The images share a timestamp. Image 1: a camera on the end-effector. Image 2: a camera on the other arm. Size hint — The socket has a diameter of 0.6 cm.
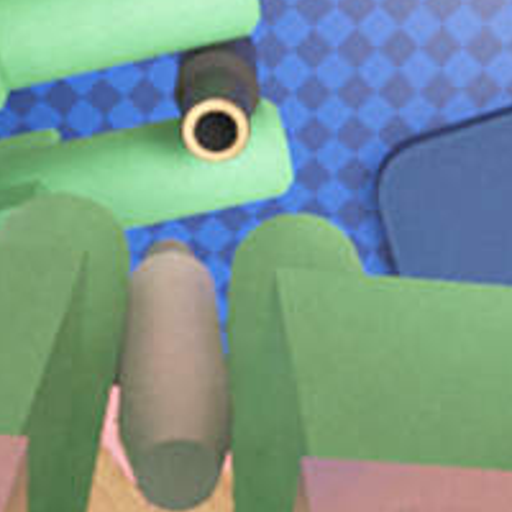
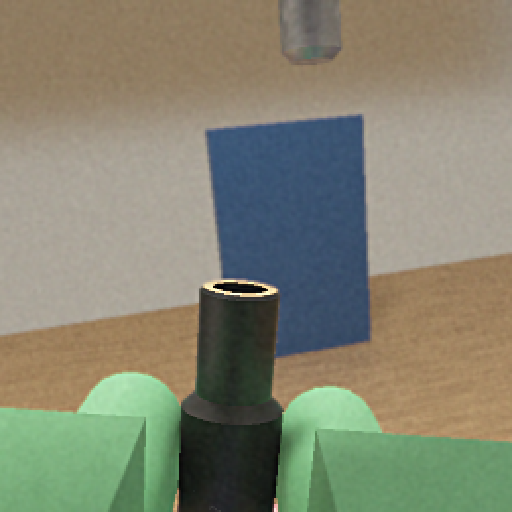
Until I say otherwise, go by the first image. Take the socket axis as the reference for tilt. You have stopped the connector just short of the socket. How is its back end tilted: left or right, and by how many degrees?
Right, 3°
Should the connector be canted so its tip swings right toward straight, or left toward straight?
Right
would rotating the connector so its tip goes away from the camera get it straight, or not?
no
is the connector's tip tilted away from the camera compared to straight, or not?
yes
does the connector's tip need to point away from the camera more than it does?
no
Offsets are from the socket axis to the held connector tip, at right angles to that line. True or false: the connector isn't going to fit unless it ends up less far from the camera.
True
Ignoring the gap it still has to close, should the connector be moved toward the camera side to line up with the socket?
Yes
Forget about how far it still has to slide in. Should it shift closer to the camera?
Yes
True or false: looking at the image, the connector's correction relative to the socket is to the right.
True
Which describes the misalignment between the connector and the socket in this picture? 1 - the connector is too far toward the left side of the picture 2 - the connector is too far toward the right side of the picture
1
